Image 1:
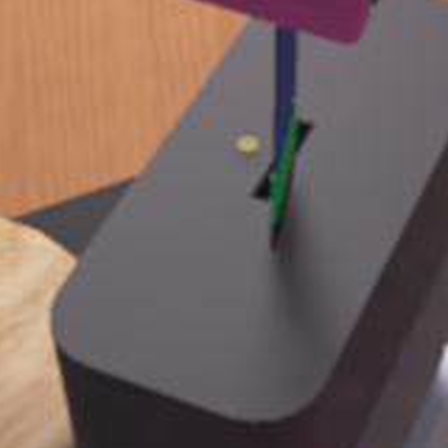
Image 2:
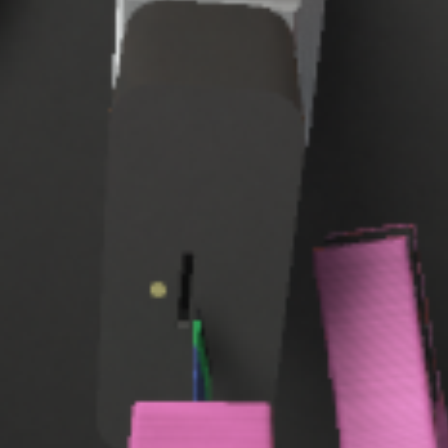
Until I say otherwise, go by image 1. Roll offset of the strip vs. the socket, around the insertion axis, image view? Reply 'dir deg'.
ccw 13

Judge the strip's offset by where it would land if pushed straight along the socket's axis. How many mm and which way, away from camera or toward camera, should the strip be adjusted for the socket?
7.1 mm away from the camera.

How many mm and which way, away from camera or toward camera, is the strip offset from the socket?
7.1 mm toward the camera.
